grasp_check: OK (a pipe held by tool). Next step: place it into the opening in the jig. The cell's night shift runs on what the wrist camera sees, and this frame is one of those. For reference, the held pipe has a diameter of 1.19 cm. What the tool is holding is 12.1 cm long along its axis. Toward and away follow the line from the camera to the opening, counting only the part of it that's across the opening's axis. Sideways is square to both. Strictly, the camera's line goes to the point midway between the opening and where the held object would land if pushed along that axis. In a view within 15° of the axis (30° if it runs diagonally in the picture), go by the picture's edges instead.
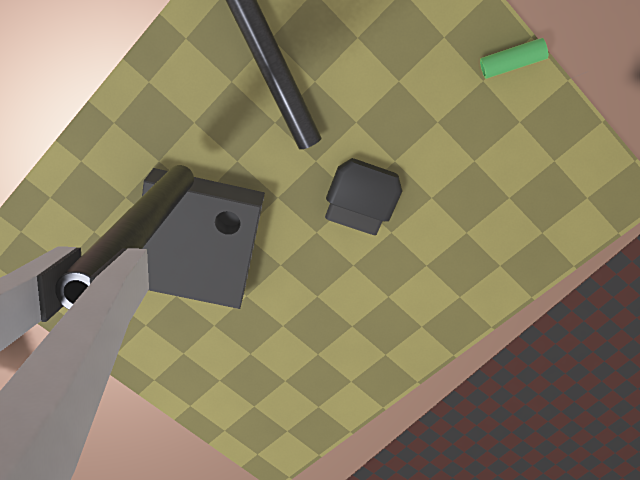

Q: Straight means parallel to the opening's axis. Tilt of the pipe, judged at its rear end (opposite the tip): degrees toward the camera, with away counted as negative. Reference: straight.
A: 5.6°

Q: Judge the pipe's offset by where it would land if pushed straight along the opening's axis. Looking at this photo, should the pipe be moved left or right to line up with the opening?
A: It should be moved right.

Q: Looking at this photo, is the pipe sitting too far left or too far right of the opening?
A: It's sitting too far left.

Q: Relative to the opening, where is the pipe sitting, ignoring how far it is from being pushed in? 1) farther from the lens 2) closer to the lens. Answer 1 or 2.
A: 2

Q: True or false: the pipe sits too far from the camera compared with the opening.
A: False

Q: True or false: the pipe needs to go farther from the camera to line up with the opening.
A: True
